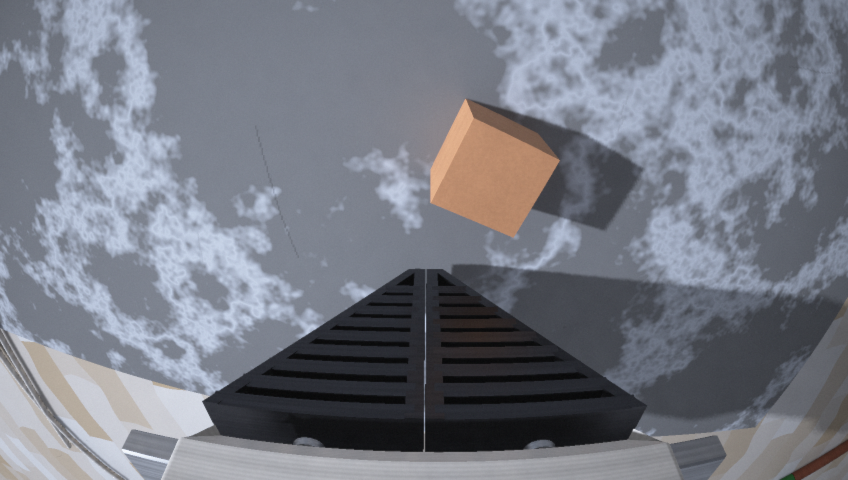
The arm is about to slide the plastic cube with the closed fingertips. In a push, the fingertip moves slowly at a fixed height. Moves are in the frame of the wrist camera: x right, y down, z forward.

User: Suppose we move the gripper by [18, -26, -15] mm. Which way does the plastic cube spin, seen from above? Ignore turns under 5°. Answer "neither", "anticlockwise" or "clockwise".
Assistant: anticlockwise
